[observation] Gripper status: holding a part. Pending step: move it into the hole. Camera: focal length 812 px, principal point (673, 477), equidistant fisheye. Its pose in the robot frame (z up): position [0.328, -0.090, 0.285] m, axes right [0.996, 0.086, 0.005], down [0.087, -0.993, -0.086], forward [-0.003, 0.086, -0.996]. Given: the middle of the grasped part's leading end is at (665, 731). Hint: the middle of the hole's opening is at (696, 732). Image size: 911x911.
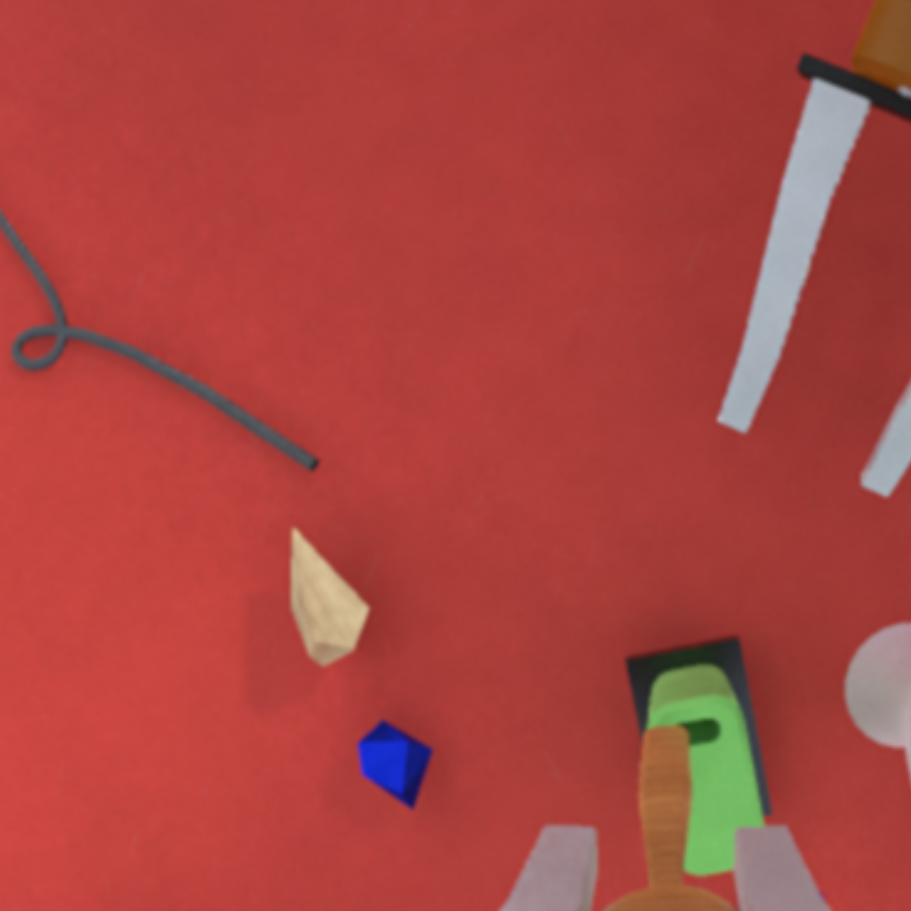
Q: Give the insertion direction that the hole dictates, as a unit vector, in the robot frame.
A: [0.00, 0.00, -1.00]

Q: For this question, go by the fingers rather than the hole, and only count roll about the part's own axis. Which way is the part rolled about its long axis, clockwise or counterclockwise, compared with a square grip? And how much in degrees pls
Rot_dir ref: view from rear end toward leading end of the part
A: Counterclockwise, 5°

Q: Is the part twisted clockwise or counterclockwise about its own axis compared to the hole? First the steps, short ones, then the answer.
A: Across its leading end, its midline runs from (652, 732) to (679, 730)
Matched to the hole, that would run from (652, 733) to (678, 728)
So it's rolled about 7° clockwise
Answer: Clockwise

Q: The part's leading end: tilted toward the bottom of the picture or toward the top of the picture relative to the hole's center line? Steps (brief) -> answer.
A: Leading end at (665, 731)
50 mm back along its center line: (665, 812)
If it were straight, that would be at (664, 784)
The difference has a component of 28.1 px toward the bottom of the picture
At about 4.52 px/mm, that's 28.1 / 4.52 = 6.2 mm
Its rear end leans asin(6.2 / 50) = 7° that way, so its leading end points toward the top of the picture
Answer: Up

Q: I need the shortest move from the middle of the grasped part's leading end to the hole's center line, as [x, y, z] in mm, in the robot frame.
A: [8.2, -0.2, 0.0]

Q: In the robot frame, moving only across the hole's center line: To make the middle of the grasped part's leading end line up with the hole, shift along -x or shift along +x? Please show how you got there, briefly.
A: Move right ≈ 8.1 mm, along [1.00, 0.09, 0.00]
Move toward the bottom of the picture ≈ 0.9 mm, along [0.09, -1.00, 0.00]
x: 8.1 × 1.0 + 0.9 × 0.09 = 8.2 mm
Answer: +x

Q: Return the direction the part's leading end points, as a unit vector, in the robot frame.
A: [-0.02, 0.12, -0.99]

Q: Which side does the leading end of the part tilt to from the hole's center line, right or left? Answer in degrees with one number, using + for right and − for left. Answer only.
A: 0

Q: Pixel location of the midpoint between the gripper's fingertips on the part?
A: (665, 851)

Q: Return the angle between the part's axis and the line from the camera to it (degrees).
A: 20°

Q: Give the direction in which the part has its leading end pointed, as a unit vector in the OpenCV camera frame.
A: [-0.01, -0.04, 1.00]

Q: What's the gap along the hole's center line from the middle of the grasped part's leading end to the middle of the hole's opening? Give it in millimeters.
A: Hard to tell when looking along the axis: roughly 0 to 6 mm. A look from the side would settle it.

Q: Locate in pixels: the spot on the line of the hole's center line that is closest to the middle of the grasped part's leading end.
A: (696, 734)

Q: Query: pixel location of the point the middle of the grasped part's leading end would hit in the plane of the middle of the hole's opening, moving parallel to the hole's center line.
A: (665, 729)

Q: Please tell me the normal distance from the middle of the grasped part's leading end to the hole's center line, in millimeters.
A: 8.2 mm
